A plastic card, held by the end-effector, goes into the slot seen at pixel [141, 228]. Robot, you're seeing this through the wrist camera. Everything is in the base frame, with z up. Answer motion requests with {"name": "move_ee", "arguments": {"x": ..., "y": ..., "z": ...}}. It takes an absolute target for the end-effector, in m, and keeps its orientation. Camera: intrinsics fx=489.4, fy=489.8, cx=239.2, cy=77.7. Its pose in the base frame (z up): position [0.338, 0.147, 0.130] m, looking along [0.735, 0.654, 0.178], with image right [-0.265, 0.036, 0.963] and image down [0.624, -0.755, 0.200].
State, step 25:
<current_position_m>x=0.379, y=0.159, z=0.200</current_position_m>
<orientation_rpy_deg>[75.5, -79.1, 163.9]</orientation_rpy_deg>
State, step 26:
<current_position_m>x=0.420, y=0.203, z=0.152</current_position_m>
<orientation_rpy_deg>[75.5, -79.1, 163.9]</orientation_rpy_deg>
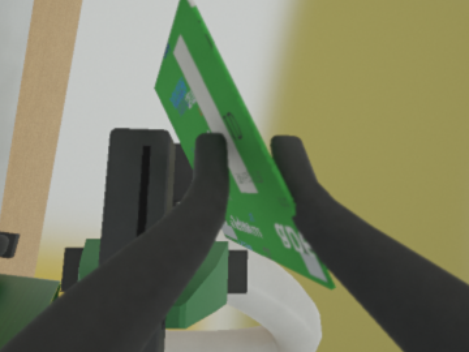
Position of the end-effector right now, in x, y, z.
x=0.420, y=0.203, z=0.152
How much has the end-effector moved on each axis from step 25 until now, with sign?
x=0.041, y=0.044, z=-0.048
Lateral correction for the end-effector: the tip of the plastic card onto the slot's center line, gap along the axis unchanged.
{"name": "move_ee", "arguments": {"x": 0.433, "y": 0.182, "z": 0.139}}
